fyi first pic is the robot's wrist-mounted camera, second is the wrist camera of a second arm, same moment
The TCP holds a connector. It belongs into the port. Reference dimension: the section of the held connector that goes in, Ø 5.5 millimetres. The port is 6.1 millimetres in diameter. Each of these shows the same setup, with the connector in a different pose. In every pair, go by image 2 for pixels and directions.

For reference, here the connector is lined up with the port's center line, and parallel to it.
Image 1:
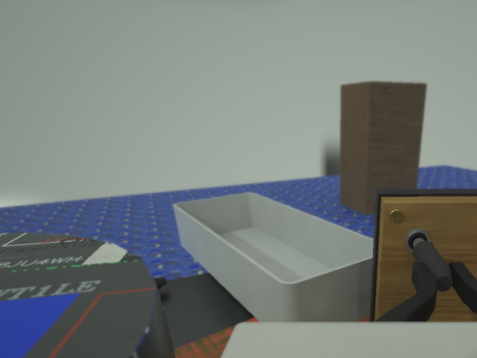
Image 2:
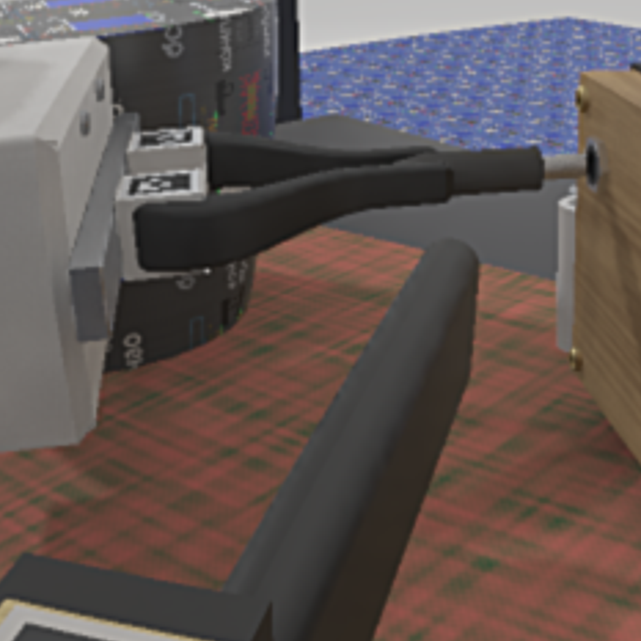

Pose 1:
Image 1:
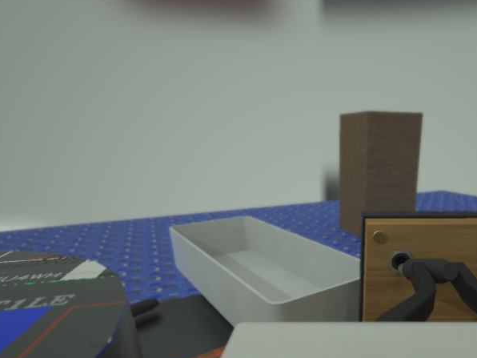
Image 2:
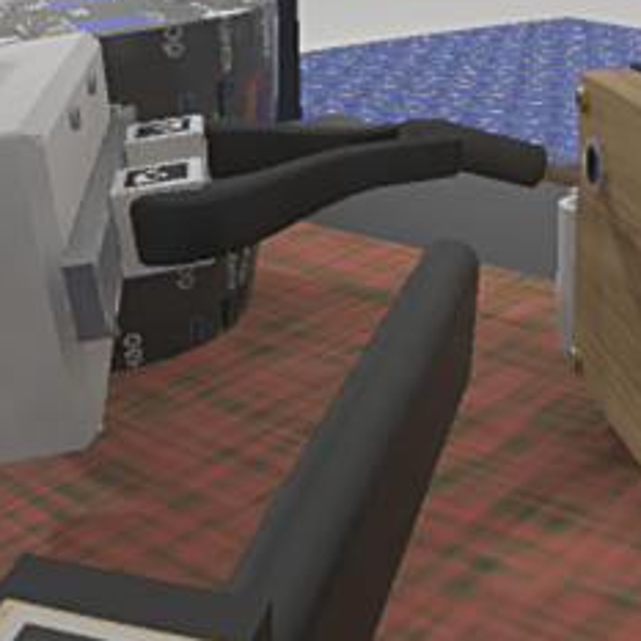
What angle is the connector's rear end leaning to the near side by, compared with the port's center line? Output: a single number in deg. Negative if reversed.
17.8

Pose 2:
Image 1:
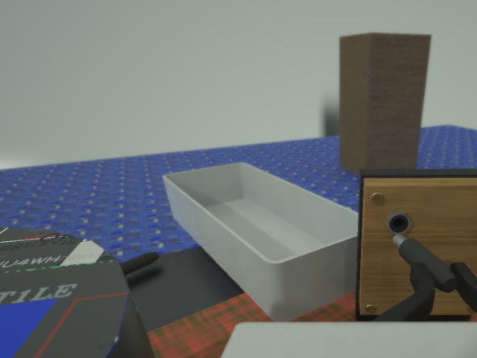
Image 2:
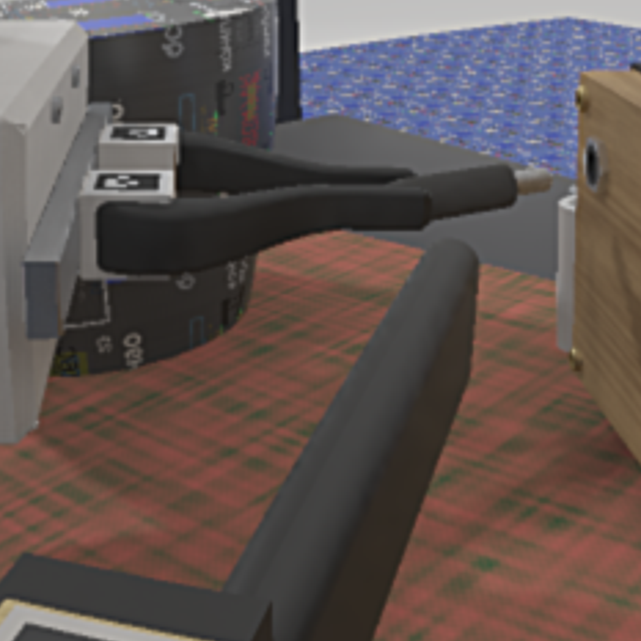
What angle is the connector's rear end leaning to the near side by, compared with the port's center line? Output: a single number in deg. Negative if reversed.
17.5
